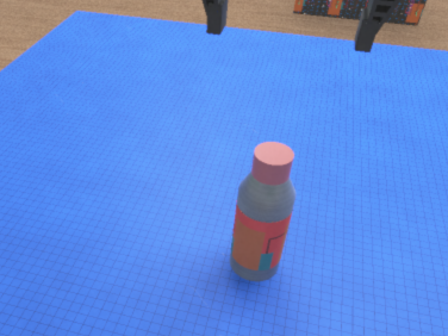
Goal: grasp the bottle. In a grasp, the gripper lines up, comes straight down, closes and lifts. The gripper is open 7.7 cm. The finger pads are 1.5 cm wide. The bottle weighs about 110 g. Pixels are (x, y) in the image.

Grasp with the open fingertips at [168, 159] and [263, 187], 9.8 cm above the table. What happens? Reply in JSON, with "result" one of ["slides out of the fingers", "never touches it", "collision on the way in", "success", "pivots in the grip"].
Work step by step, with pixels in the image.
Way in: a finger hits the bottle at [282, 161].
Answer: {"result": "collision on the way in"}
